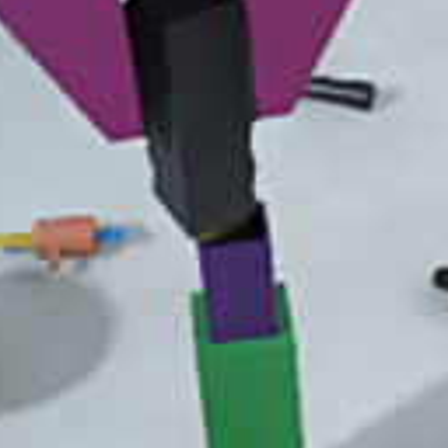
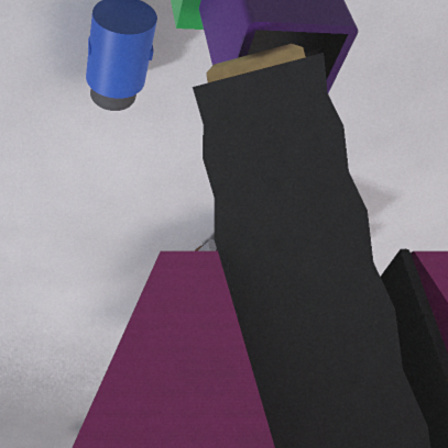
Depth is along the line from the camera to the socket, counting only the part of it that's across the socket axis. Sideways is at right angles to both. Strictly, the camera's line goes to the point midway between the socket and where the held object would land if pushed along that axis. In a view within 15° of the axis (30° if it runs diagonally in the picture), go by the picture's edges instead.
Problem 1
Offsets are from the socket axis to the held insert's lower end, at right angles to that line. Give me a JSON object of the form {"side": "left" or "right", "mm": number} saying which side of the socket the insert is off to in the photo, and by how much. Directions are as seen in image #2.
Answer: {"side": "left", "mm": 4.1}

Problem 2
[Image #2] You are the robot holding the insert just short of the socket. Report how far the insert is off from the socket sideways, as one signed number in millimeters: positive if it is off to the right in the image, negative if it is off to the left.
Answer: -4.1 mm

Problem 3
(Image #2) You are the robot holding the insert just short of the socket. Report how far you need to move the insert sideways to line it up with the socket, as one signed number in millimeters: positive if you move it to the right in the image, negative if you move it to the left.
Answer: +4.1 mm

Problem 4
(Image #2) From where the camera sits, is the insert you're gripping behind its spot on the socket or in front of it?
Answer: In front

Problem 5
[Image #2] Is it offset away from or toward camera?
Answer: Toward

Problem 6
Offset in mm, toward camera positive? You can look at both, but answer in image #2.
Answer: 2.4 mm

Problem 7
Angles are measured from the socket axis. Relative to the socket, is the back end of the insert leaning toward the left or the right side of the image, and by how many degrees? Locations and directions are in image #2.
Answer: Toward the left side, 4 degrees

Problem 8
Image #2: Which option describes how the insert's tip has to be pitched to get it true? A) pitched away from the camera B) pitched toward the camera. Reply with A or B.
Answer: A

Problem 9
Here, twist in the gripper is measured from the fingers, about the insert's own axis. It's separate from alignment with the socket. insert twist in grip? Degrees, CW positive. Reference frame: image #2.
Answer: -21°

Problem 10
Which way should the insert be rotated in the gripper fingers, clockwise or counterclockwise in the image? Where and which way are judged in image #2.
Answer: Clockwise

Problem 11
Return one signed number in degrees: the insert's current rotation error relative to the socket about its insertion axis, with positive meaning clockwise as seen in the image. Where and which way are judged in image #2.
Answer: -24

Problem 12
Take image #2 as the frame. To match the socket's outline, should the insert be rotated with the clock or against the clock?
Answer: with

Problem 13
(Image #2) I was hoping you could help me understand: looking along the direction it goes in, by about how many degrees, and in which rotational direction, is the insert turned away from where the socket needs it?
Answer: 24° counterclockwise
